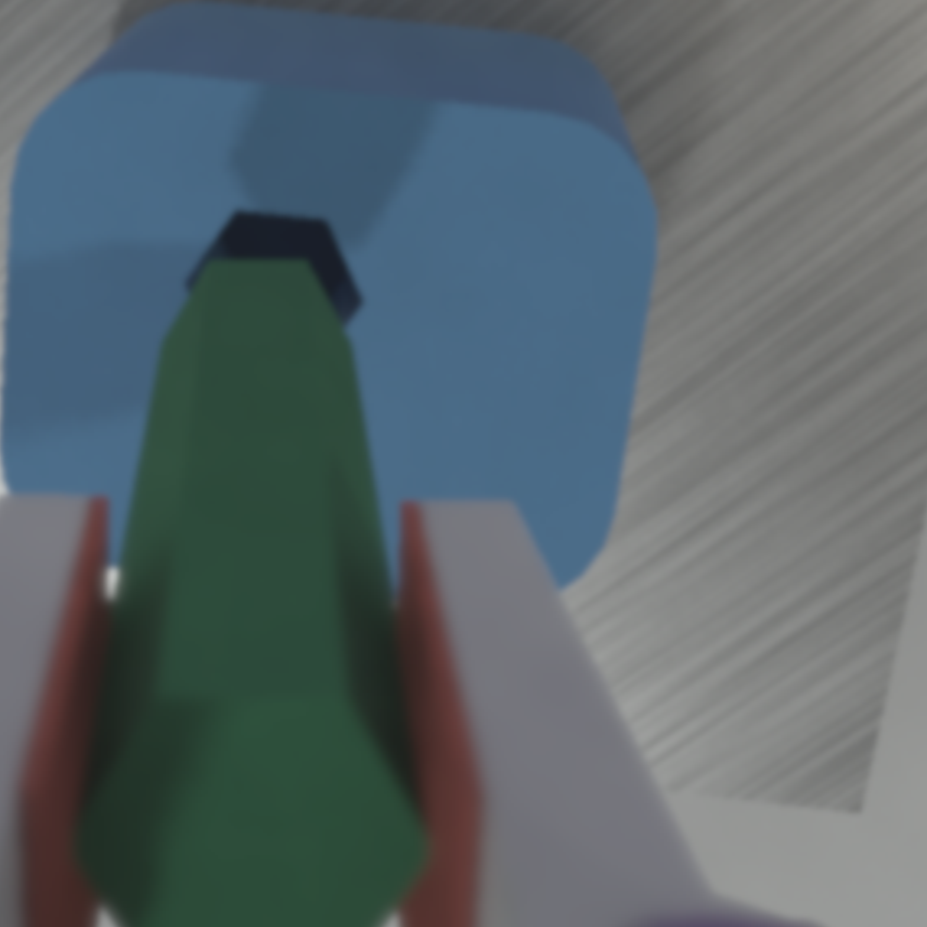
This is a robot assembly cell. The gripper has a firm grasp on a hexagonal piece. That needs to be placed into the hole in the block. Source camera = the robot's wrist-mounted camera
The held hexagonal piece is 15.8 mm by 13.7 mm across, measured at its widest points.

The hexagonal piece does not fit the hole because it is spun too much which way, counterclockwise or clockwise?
counterclockwise
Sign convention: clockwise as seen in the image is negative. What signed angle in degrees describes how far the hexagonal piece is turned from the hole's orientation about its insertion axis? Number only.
4.4
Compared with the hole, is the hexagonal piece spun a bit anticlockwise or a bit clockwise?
anticlockwise
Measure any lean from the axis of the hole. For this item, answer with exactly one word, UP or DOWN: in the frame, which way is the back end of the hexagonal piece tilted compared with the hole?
UP
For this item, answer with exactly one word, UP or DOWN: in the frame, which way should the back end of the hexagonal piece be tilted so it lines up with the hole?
DOWN
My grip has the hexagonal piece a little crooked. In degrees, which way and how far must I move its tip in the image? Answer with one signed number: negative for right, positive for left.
-4.7°
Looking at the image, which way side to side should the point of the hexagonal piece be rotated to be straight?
Right
